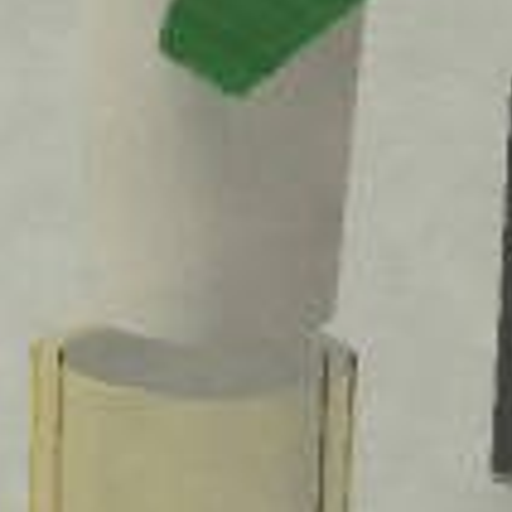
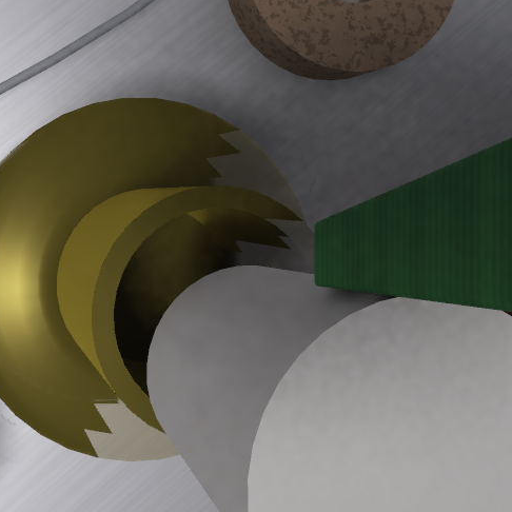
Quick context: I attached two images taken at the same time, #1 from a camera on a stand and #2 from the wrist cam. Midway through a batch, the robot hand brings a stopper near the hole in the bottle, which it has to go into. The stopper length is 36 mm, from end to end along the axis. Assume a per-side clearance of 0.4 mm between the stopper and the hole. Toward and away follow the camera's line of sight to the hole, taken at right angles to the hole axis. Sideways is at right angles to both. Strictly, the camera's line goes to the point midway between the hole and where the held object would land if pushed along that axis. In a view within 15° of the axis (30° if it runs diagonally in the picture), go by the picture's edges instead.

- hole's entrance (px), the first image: [192, 355]
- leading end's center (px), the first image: [208, 308]
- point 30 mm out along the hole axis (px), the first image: [201, 54]
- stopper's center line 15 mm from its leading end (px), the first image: [215, 156]
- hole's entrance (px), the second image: [218, 314]
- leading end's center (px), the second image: [247, 369]
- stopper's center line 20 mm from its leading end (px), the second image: [326, 418]
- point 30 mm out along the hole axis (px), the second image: [326, 364]
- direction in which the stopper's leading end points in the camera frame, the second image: [-0.17, -0.01, 0.99]
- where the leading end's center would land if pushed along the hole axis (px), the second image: [229, 358]
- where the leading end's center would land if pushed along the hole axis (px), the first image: [206, 371]
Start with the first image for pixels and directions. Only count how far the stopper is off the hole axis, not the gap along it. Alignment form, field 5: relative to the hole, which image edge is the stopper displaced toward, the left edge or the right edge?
Right edge
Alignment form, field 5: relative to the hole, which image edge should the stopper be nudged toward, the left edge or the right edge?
Left edge
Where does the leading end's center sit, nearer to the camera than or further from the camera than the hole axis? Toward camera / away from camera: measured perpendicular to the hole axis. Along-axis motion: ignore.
nearer
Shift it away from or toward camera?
Away
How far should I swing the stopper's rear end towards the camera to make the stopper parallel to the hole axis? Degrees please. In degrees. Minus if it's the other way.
-0.8
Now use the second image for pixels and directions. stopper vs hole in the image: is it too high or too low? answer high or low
low
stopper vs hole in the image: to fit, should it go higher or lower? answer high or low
high
